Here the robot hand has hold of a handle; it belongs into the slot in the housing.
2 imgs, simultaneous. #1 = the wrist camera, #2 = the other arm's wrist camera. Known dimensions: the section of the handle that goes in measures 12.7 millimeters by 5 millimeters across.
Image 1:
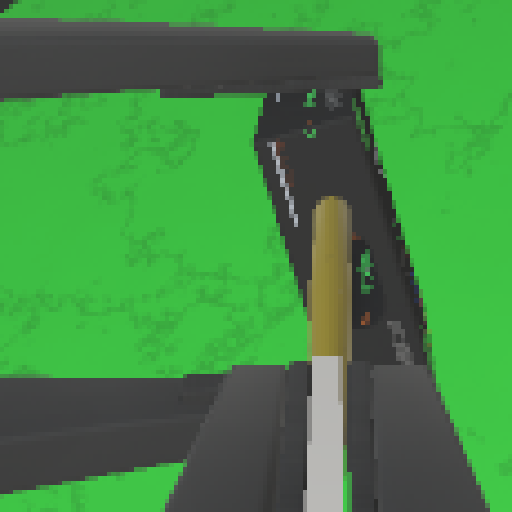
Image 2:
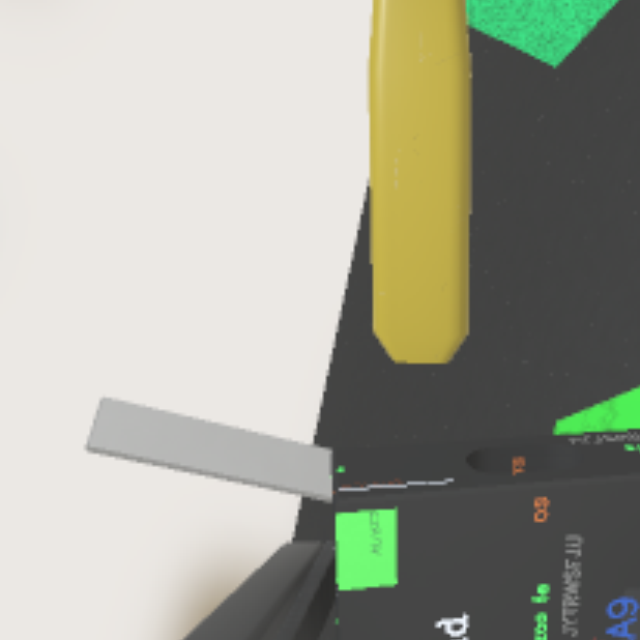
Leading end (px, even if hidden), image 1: (332, 228)
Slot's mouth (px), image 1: (350, 282)
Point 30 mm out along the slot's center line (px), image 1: (352, 364)
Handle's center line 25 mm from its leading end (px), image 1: (331, 295)
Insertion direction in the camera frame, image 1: [0.00, -0.20, 0.98]
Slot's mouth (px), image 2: (525, 458)
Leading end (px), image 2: (421, 359)
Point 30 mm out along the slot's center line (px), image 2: (532, 248)
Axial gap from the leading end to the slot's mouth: 14.9 mm
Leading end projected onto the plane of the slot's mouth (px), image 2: (421, 462)
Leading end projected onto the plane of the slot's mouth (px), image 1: (332, 197)

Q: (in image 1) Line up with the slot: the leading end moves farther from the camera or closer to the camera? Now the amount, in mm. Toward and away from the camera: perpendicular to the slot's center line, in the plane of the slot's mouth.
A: 14.4 mm farther

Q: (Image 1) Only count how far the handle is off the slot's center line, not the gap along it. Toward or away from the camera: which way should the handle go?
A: Away from the camera

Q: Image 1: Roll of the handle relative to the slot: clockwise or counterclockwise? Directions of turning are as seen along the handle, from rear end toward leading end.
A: Clockwise

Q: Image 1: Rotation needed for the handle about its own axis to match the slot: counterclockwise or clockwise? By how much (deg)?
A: 16 degrees counterclockwise

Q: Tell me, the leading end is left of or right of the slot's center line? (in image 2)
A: Left

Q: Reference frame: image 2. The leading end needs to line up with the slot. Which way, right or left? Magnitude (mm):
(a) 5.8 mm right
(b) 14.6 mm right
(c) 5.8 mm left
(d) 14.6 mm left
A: b
